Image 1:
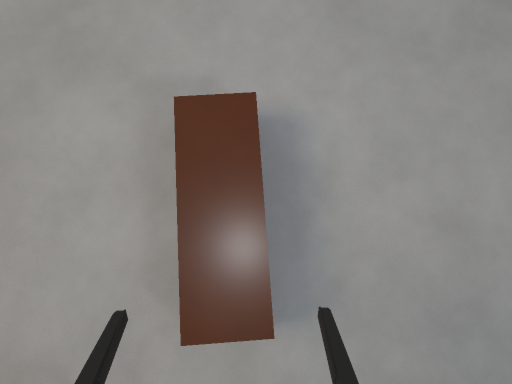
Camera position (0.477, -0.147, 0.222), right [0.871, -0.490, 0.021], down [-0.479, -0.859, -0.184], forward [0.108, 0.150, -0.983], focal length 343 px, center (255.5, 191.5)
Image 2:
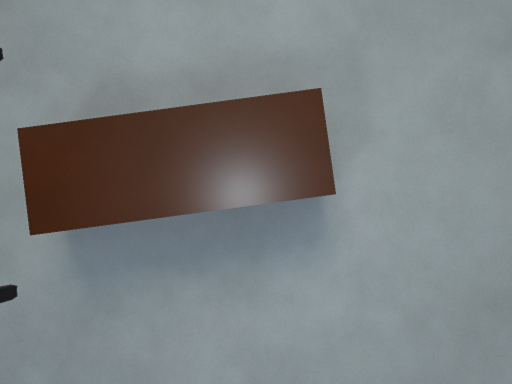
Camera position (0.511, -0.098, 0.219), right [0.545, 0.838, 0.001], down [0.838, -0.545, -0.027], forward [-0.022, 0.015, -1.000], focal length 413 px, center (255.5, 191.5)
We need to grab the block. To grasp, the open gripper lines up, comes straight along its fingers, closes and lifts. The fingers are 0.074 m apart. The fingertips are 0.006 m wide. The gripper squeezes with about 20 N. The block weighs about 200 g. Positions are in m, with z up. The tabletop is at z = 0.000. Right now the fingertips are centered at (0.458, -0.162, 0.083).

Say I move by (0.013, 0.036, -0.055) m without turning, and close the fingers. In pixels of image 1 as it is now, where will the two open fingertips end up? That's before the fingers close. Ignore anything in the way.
(154, 228) and (285, 226)

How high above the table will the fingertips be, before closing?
0.028 m

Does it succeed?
Yes

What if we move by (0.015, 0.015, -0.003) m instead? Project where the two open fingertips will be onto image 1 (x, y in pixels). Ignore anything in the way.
(148, 261) and (330, 258)

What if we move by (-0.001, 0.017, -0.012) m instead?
(117, 274) and (291, 272)
